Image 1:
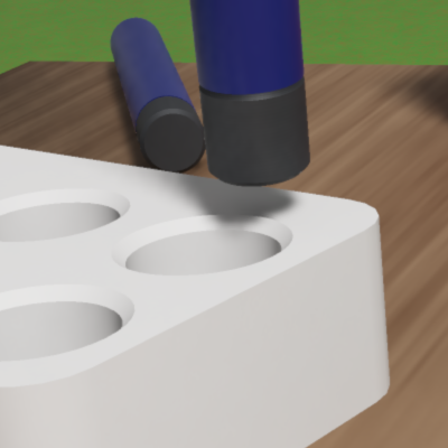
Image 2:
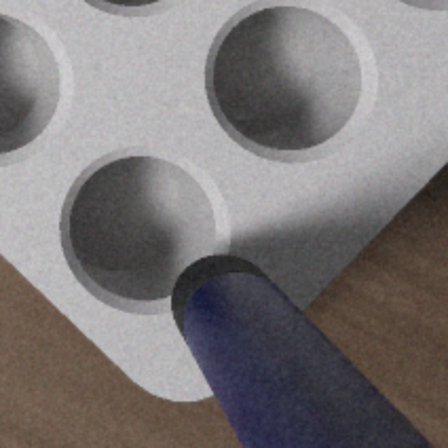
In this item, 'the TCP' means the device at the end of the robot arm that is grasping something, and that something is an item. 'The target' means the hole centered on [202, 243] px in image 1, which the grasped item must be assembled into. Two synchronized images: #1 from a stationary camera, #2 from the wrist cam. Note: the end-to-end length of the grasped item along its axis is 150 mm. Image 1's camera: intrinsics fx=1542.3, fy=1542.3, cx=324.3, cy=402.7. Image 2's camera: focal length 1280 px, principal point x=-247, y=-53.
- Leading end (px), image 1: x=259, y=168
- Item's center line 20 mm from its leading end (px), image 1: x=248, y=43
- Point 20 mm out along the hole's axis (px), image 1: x=186, y=113
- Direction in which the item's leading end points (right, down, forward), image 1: [0.06, 0.86, 0.51]
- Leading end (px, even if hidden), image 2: x=223, y=304
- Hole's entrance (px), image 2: x=144, y=230
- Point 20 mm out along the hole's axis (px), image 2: x=173, y=252
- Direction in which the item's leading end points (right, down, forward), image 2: [0.19, 0.05, 0.98]
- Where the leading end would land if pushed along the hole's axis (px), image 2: x=210, y=293
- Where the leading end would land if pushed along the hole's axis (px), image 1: x=264, y=215

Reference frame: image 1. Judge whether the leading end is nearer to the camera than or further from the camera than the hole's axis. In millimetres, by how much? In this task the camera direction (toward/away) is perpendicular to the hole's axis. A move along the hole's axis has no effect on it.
Further, 11 mm

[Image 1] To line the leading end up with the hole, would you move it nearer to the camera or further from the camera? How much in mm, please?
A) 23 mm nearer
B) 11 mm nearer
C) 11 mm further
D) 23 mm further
B

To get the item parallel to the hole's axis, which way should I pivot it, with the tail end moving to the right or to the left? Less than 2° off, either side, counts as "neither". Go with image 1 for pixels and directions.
neither

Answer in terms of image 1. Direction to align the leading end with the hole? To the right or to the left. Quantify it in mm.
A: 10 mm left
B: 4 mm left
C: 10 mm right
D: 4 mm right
A

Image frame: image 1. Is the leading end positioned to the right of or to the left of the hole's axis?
Right

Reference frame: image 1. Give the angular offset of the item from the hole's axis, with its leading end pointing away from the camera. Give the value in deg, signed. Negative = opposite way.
6

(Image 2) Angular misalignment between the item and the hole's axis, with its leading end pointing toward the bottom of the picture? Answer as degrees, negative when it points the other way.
0
